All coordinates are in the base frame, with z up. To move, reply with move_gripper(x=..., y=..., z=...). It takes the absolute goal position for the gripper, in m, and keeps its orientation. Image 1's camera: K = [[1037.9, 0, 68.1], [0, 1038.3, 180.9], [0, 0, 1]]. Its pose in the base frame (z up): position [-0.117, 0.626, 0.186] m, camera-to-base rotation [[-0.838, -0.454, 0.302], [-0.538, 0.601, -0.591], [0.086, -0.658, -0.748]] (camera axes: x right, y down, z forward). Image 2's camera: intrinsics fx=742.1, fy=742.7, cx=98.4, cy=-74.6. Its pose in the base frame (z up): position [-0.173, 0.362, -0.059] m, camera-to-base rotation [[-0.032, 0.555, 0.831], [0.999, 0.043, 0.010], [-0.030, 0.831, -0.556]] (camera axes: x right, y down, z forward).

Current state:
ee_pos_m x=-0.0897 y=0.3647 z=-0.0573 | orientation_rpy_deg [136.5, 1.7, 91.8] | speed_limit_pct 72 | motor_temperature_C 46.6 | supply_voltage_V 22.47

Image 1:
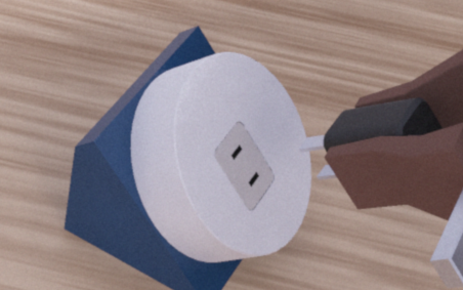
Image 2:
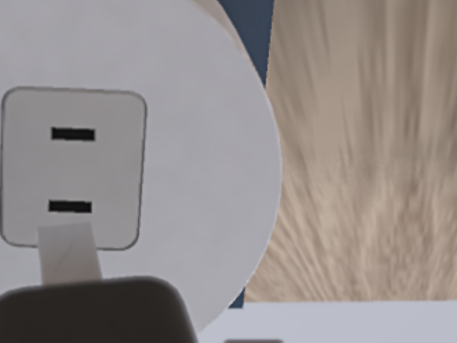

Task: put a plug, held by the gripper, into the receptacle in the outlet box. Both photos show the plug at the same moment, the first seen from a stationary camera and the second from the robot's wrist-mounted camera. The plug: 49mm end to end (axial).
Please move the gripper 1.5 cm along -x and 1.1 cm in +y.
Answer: move_gripper(x=-0.1047, y=0.3757, z=-0.0573)

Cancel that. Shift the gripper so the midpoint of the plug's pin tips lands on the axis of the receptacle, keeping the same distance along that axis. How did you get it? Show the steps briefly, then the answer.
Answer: Now at x=-0.0897 y=0.3647 z=-0.0573
Move by x=0.0024 y=0.0000 z=0.0022
x: -0.0897 + 0.0024 = -0.0873
y: 0.3647 + 0.0000 = 0.3647
z: -0.0573 + 0.0022 = -0.0551
=> move_gripper(x=-0.0873, y=0.3647, z=-0.0551)
